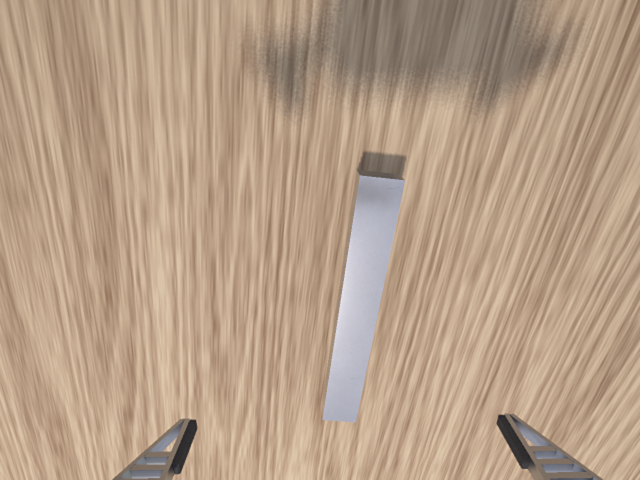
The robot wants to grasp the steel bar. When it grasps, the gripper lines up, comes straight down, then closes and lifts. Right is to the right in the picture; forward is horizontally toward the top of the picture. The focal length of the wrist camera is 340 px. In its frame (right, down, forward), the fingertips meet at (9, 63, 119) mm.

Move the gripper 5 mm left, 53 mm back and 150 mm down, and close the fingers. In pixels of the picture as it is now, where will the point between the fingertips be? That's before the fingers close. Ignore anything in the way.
(324, 309)

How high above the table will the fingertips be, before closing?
8 mm

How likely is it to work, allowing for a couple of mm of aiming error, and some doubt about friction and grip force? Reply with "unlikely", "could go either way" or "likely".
likely
